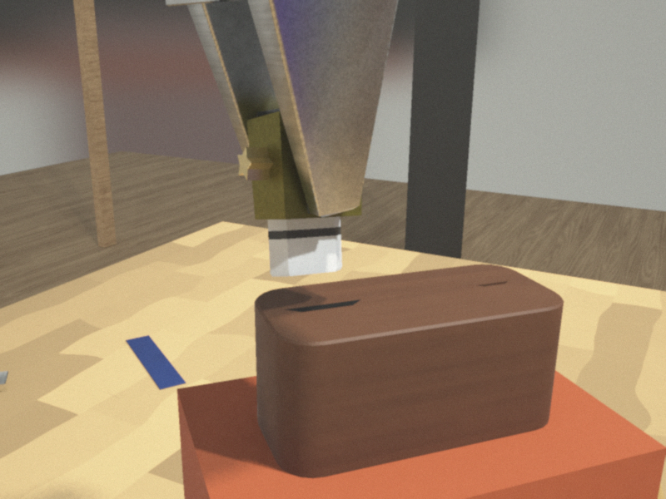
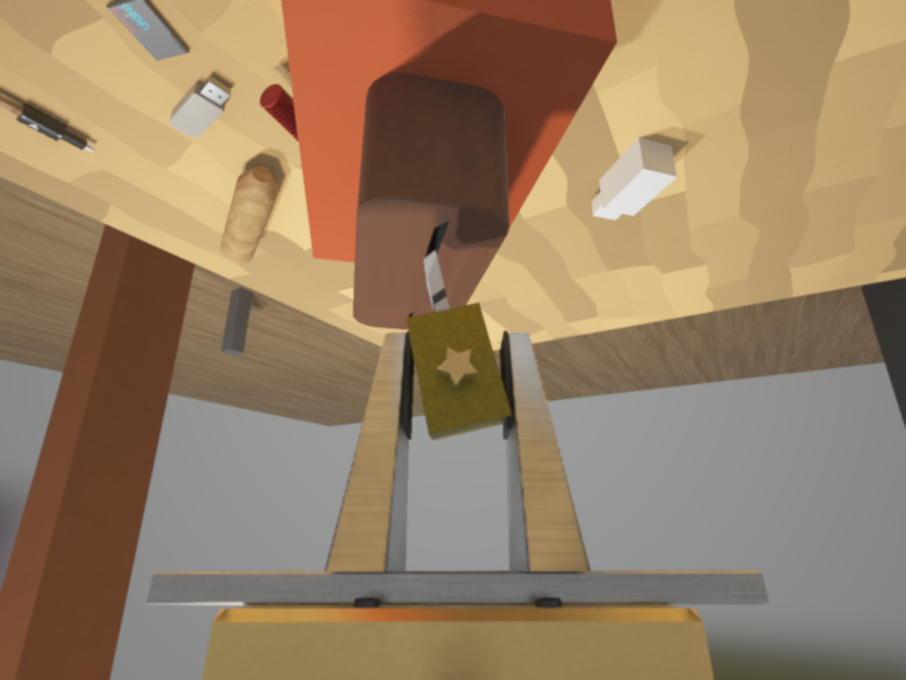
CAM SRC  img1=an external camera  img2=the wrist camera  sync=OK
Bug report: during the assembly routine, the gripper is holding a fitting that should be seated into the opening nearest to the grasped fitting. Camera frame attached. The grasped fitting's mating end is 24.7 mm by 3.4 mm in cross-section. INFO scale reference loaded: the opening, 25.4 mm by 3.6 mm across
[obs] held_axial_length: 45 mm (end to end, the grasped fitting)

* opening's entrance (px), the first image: (325, 306)
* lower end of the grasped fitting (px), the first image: (310, 273)
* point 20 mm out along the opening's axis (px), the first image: (326, 243)
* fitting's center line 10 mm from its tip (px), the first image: (308, 239)
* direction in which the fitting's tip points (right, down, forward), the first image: [0.04, 1.00, 0.07]
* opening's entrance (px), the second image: (435, 243)
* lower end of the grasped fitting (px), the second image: (430, 269)
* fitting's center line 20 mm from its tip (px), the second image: (446, 336)
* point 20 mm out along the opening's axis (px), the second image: (434, 304)
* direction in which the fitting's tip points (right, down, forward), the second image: [-0.23, -0.94, 0.24]
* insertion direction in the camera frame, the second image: [0.00, -0.94, 0.34]
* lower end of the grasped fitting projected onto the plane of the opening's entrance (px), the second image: (431, 232)
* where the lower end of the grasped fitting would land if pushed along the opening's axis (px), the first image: (310, 311)
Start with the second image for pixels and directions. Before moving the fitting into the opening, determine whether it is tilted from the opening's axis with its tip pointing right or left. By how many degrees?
13 deg left
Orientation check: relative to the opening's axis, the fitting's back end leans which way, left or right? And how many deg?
13 deg right
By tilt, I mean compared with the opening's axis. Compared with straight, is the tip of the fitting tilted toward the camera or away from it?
The tip is tilted 4° toward the camera.
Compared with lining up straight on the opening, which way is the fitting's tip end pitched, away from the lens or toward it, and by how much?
Toward the lens, 4°
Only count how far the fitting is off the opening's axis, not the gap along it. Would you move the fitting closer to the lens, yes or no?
No
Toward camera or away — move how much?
6 mm away from the camera.
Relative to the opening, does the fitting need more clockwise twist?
Yes.
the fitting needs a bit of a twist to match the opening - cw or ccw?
cw
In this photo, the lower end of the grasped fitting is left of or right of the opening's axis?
left
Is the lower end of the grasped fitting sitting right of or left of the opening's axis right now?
left
